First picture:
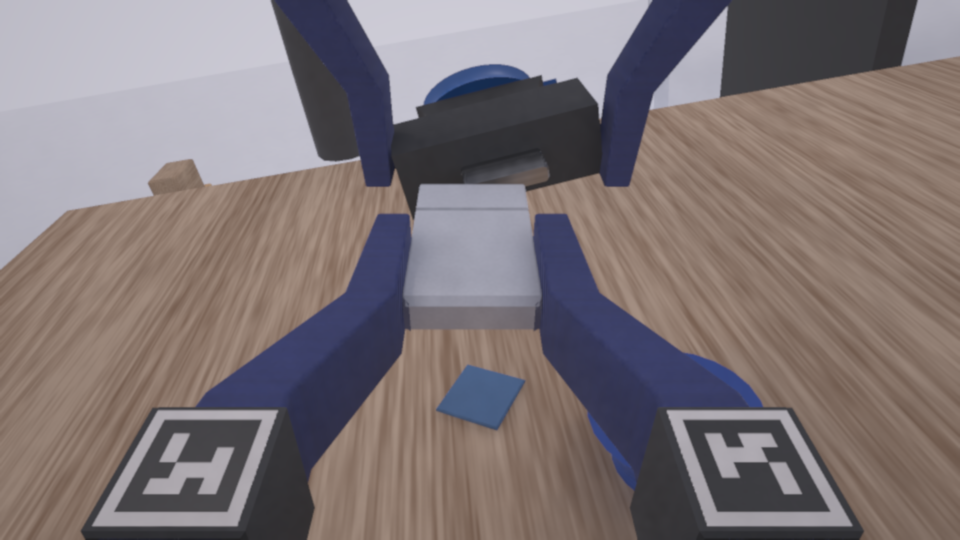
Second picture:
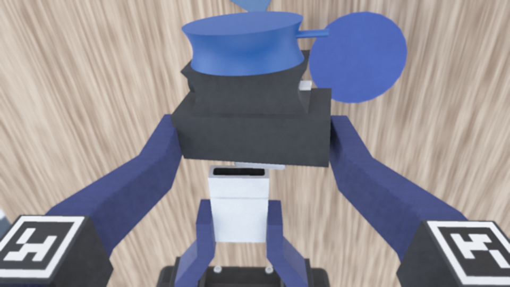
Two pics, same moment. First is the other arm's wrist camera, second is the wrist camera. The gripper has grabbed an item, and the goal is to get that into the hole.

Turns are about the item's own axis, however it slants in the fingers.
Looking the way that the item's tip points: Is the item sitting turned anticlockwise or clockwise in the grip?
Clockwise

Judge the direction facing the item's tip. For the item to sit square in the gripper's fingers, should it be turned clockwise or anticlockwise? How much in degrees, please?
Clockwise, 12.1°

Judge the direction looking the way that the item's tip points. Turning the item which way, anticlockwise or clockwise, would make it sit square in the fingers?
Anticlockwise

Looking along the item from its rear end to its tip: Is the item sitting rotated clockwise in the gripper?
Yes
